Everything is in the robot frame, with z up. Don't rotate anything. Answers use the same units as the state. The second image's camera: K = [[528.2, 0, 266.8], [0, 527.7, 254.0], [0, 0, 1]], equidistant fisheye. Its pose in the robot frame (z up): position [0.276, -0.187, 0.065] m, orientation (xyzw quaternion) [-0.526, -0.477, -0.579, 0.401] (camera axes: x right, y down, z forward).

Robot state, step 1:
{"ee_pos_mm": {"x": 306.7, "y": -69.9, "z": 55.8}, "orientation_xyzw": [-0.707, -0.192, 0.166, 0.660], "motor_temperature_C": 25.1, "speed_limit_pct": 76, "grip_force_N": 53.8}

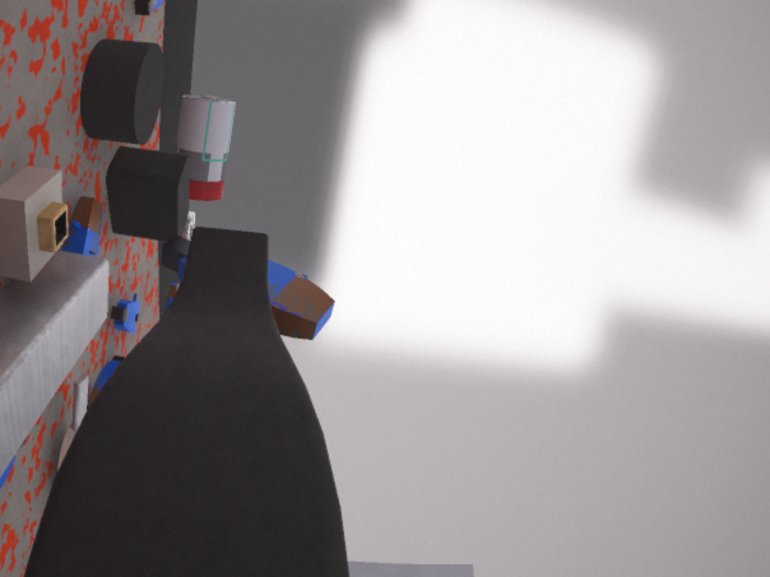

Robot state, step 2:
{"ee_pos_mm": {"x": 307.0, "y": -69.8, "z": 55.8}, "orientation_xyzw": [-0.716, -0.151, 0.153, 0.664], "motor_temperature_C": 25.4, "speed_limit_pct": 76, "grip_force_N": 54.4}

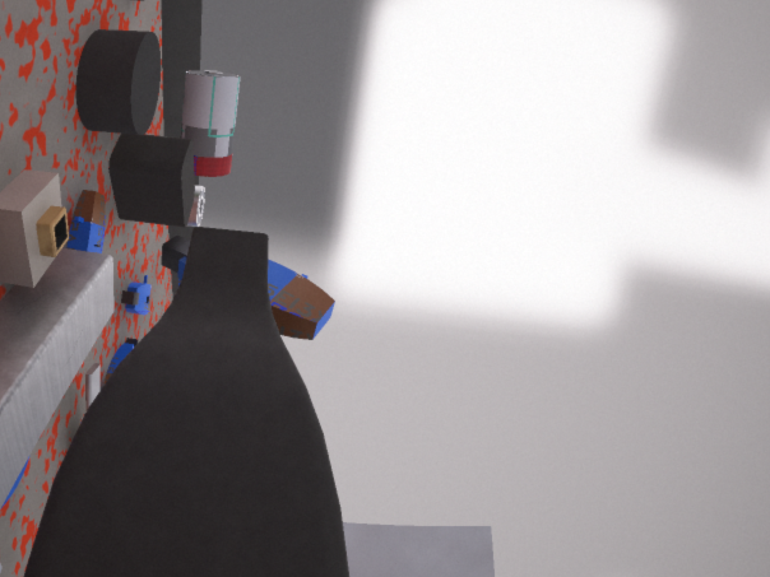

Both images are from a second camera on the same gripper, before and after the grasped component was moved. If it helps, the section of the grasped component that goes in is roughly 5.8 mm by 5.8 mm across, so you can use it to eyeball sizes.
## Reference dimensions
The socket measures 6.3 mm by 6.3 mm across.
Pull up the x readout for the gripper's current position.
307.0 mm
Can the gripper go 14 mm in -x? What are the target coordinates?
{"x": 293.0, "y": -69.8, "z": 55.8}
